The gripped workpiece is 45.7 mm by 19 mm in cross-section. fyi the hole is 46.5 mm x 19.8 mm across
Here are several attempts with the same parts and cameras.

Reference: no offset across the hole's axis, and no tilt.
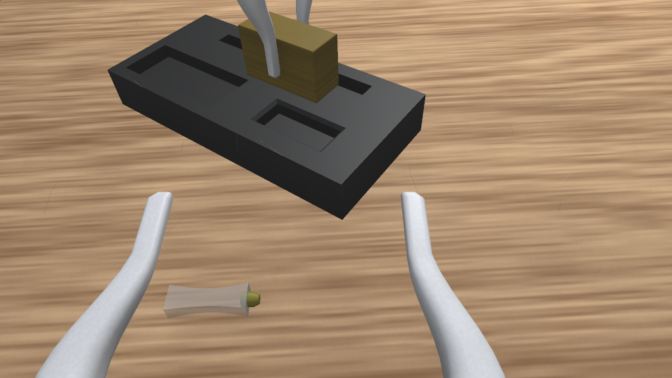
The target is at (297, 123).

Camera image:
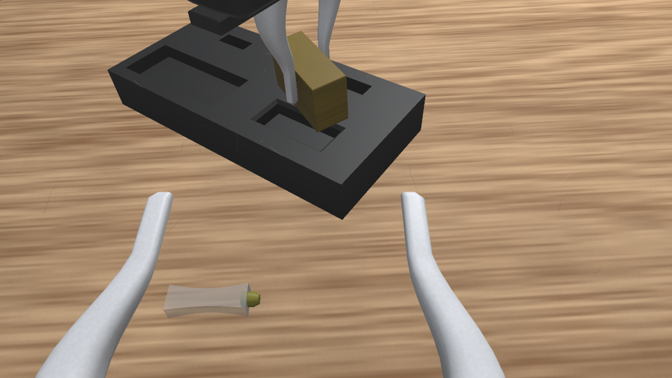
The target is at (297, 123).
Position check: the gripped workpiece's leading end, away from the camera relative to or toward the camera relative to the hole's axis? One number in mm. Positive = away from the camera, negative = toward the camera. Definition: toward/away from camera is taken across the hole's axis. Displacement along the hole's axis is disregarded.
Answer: 2.8
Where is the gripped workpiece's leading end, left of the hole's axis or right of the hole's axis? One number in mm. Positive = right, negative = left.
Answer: 9.3
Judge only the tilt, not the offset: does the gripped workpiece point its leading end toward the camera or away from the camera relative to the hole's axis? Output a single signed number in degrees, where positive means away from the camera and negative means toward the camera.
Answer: 5
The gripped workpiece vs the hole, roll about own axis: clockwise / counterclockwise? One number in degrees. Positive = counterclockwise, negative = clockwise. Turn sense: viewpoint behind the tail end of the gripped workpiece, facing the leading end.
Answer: -24

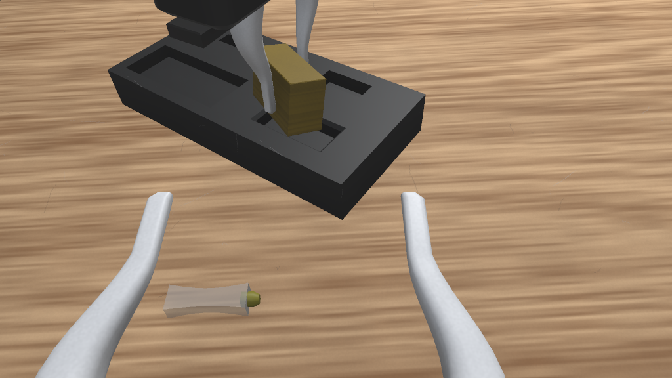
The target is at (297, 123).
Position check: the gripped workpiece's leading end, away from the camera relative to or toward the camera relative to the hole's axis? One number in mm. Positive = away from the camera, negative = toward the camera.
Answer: -5.2
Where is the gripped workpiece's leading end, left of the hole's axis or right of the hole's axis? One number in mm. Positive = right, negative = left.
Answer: -5.5
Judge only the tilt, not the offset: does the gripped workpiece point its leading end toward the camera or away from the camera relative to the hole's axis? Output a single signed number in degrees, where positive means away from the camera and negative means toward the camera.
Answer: -8
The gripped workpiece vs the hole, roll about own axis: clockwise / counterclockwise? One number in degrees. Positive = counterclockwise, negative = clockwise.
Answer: -26

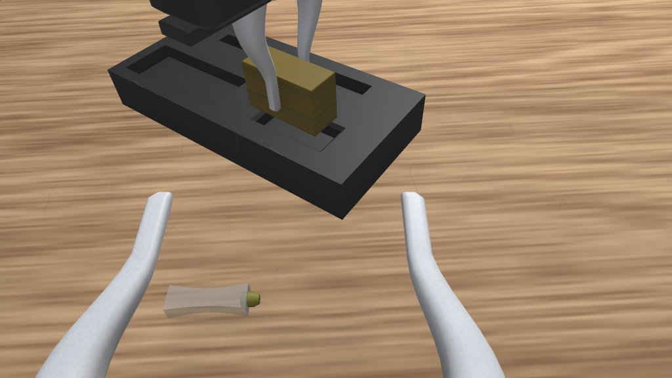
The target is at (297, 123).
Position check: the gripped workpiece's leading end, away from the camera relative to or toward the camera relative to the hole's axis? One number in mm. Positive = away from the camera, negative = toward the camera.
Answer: -2.9
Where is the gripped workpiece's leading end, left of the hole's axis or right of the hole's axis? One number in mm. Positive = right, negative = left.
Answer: -1.5
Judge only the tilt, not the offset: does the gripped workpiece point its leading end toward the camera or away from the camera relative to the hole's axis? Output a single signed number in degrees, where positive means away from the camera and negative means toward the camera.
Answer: 0
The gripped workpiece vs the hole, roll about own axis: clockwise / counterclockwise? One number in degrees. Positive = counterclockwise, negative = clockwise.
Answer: -2

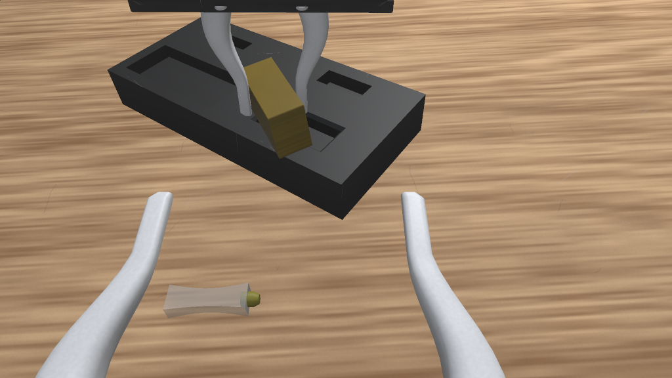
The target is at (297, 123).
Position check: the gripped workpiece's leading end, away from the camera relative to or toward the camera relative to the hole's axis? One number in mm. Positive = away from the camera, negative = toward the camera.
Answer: -3.7
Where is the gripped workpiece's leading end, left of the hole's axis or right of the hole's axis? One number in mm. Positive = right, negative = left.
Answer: -9.4
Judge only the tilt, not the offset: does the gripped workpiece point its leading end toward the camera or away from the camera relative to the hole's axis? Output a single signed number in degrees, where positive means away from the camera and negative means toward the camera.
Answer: 3
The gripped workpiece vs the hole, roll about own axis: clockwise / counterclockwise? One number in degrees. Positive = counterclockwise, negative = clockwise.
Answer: -30

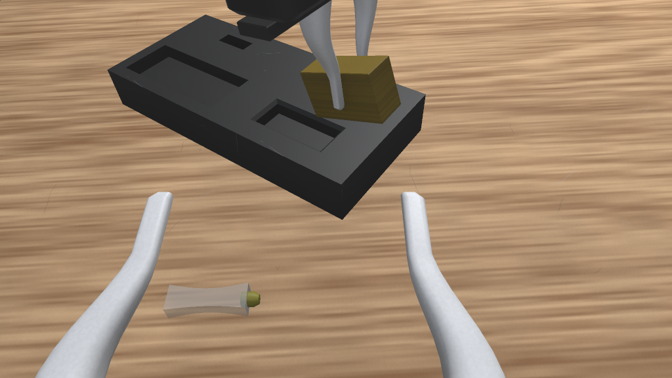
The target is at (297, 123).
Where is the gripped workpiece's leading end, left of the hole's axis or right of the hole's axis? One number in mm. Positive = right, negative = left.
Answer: 34.0
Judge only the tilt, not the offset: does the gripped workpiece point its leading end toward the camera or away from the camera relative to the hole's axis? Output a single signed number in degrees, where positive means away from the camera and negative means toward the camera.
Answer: -11
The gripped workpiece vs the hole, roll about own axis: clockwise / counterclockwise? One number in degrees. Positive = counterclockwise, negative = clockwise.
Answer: 0

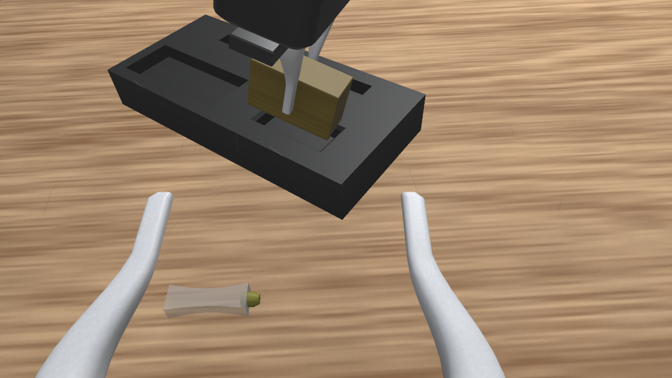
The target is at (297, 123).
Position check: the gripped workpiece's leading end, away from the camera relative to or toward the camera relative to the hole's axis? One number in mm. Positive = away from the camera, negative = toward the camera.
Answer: -11.6
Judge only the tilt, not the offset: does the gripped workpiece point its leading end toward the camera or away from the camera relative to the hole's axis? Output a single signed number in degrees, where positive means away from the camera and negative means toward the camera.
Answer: 6
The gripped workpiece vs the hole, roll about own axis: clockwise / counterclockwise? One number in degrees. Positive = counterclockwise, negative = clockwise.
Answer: 12

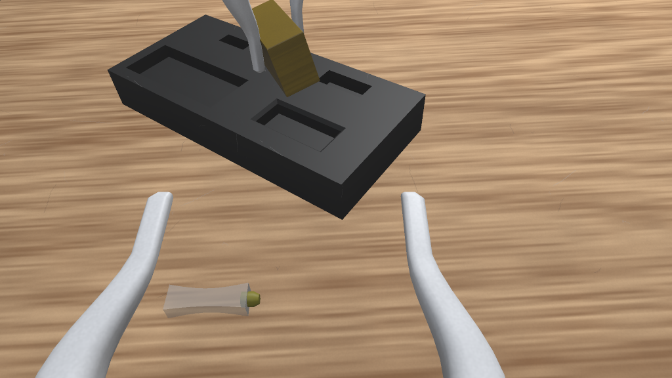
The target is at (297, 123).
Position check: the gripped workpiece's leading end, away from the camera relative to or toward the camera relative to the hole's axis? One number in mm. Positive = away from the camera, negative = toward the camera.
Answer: 12.2
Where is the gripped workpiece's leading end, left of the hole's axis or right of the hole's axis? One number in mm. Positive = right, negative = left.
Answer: -1.3
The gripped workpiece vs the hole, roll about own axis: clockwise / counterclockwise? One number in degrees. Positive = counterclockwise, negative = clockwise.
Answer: -30
